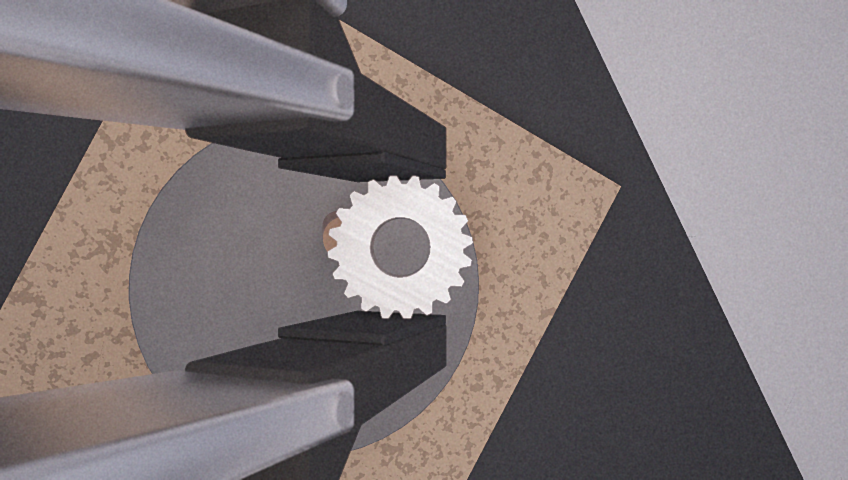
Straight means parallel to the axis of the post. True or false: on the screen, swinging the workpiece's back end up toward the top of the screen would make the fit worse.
True
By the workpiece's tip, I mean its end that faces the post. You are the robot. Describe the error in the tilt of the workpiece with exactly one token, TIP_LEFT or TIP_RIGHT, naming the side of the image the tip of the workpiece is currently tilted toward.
TIP_RIGHT
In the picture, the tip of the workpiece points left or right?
right
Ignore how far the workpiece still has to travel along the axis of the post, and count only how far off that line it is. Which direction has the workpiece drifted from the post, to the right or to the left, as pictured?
It has drifted to the right.
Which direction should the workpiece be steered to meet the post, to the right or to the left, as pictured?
It should be steered to the left.
